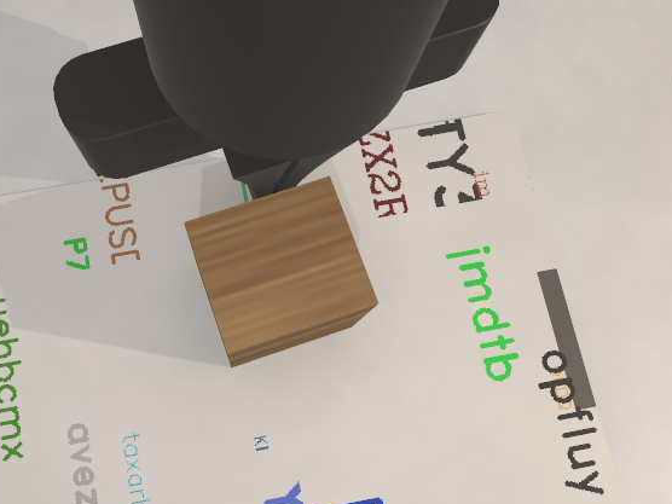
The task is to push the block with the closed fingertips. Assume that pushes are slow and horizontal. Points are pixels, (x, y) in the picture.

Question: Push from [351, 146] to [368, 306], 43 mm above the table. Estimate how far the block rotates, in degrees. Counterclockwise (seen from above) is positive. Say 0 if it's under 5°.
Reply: -10

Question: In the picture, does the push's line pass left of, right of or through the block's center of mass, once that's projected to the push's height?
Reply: Right of it

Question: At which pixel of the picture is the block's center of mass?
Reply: [276, 280]

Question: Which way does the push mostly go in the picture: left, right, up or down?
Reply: down
